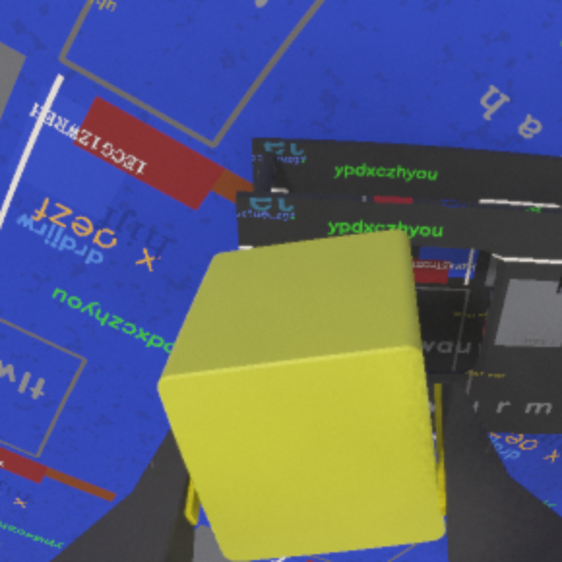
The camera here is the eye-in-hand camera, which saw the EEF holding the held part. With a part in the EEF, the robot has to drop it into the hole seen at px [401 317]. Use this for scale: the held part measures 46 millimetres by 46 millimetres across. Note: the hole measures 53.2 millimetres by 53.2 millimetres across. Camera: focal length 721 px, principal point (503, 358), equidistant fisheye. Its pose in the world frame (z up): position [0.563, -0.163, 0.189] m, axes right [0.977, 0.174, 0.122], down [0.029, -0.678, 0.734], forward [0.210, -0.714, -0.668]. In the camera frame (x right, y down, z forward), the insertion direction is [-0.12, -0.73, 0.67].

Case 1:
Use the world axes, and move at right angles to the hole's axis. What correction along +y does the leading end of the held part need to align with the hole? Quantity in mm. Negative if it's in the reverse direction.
-29

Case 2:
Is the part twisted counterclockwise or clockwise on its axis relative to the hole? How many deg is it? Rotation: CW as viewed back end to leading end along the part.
10.4° counterclockwise

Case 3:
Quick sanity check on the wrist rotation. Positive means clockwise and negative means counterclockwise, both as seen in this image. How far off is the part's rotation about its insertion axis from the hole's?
-10.4°

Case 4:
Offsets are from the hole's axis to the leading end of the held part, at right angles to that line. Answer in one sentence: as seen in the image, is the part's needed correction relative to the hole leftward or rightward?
Its needed correction is rightward.

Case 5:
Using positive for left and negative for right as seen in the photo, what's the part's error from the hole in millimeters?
+21 mm

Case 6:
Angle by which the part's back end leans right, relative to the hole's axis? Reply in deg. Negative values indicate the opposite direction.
0.2

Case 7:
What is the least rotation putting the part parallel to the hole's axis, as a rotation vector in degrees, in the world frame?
[15, 0, 0]

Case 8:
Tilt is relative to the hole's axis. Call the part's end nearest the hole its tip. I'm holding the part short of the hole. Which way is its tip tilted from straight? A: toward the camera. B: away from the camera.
B

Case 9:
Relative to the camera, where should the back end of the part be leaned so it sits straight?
Away from the camera

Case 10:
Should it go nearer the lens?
No

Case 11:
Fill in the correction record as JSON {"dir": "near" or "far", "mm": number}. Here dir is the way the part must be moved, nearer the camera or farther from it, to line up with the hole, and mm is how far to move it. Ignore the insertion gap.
{"dir": "far", "mm": 30}

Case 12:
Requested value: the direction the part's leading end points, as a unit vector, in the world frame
[0.00, -0.26, -0.97]

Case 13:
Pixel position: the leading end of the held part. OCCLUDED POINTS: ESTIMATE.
(323, 328)

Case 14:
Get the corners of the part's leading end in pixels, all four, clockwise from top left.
(212, 255), (406, 229), (425, 393), (254, 413)

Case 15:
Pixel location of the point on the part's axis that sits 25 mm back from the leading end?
(316, 387)

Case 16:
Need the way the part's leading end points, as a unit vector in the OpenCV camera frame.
[-0.16, -0.53, 0.83]

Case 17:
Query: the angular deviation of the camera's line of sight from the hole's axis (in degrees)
44.1

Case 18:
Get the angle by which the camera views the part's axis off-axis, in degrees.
30.0

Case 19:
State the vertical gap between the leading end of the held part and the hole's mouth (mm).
35

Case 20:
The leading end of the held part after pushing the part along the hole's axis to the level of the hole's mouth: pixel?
(330, 238)
